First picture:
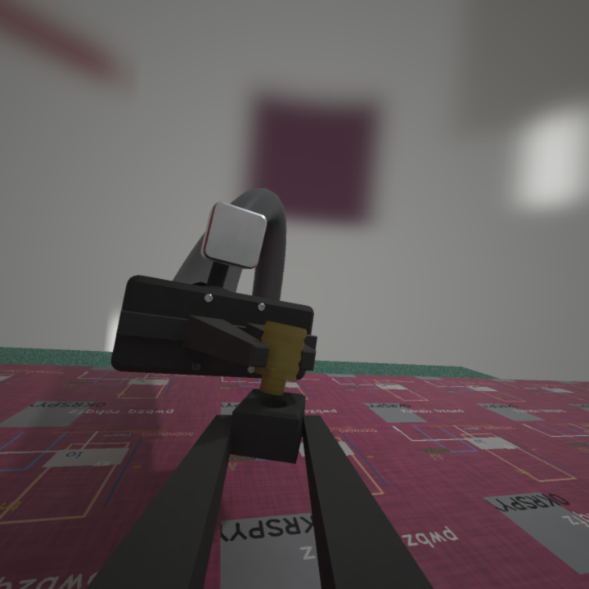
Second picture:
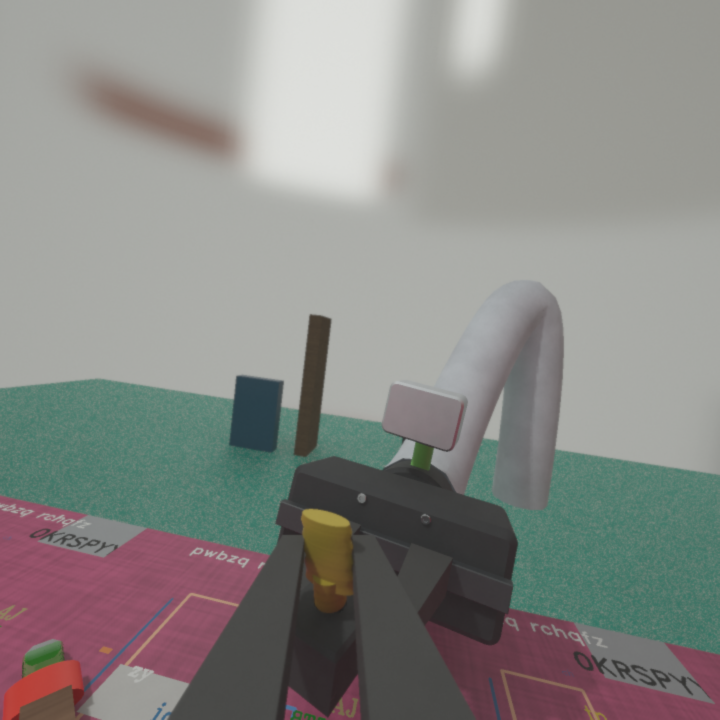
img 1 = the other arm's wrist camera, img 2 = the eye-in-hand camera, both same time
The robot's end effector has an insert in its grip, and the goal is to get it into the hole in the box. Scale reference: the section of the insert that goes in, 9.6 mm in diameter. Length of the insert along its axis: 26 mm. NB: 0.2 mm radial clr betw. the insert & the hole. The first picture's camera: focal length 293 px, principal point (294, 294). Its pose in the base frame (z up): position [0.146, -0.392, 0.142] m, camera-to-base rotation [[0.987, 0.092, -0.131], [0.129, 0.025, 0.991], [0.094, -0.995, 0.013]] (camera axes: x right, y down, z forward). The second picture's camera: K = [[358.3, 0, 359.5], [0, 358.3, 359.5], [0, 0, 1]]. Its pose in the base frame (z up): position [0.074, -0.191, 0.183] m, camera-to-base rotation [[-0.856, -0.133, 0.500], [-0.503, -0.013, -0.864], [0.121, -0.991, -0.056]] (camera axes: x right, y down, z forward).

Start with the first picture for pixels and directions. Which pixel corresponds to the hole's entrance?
(274, 402)
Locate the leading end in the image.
(271, 391)
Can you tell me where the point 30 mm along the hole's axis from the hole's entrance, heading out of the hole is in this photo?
(279, 323)
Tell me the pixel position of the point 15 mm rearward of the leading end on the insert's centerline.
(279, 353)
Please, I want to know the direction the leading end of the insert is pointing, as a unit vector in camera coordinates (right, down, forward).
[-0.22, 0.96, -0.15]
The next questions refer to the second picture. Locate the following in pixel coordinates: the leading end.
(330, 600)
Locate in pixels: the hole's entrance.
(329, 600)
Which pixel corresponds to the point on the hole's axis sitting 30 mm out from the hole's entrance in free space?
(343, 507)
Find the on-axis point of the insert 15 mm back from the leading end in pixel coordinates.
(327, 554)
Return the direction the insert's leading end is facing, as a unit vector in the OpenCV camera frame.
[0.05, 0.99, 0.14]
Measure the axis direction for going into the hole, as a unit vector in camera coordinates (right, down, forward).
[-0.14, 0.99, 0.07]
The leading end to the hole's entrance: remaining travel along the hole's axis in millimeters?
3.0 mm
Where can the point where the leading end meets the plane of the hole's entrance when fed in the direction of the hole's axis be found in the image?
(329, 609)
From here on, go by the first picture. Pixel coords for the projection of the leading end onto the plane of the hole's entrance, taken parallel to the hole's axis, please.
(270, 399)
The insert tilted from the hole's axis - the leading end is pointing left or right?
Left
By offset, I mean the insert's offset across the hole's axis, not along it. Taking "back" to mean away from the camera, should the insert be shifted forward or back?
forward
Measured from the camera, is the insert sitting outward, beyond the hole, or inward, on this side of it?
Outward
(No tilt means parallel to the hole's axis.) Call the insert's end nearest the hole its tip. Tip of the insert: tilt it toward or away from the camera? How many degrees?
Away, 8°
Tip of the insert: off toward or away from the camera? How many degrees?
Toward, 8°
